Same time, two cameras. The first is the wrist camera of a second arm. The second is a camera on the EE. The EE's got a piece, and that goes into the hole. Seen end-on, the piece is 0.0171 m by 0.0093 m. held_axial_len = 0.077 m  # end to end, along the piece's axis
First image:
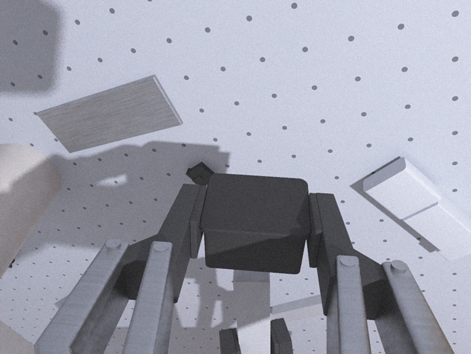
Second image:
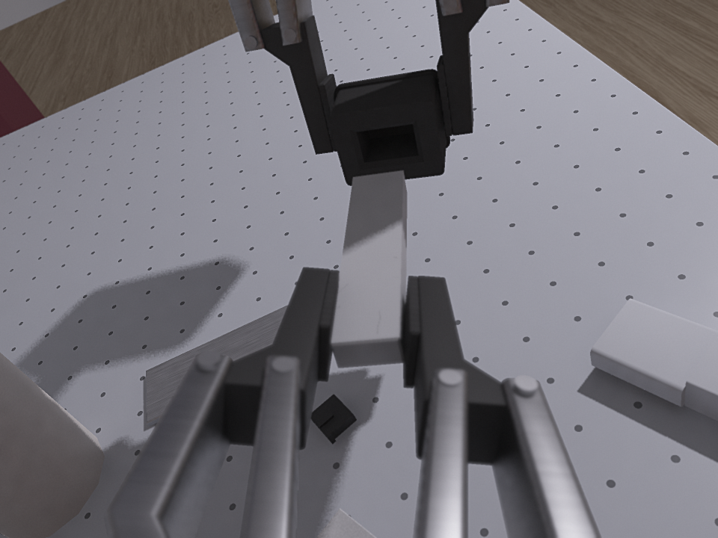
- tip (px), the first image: [251, 273]
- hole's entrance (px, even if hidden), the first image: [254, 242]
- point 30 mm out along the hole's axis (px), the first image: [251, 285]
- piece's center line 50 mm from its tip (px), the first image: [254, 330]
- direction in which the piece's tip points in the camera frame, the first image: [-0.06, -0.78, -0.63]
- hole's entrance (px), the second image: [387, 146]
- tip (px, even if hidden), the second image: [380, 184]
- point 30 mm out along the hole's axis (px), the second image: [377, 192]
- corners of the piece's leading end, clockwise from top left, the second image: [355, 177], [401, 171], [405, 191], [359, 197]
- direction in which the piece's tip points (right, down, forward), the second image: [0.07, -0.65, 0.76]
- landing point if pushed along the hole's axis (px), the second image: [387, 150]
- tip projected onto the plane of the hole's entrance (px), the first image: [253, 239]
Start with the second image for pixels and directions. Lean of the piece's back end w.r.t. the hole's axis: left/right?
right
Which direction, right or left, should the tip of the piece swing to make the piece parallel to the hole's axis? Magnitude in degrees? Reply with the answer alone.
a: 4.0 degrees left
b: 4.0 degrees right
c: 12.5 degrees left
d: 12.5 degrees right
b
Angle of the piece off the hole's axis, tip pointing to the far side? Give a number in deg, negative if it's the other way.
+1.3
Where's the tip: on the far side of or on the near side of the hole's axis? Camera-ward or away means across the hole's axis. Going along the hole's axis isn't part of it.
far side
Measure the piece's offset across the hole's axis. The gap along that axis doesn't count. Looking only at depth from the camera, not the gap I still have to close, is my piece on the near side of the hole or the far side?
It's on the far side.
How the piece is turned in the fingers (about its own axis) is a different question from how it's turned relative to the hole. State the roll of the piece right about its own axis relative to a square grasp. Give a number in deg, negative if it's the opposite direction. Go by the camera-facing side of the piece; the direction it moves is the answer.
-13.5
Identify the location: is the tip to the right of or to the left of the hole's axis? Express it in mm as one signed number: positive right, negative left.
0
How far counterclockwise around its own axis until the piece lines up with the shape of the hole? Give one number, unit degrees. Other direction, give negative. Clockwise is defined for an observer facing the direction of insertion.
+1.9
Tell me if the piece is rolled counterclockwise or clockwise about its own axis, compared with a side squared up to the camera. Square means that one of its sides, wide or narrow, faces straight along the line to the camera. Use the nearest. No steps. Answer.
counterclockwise
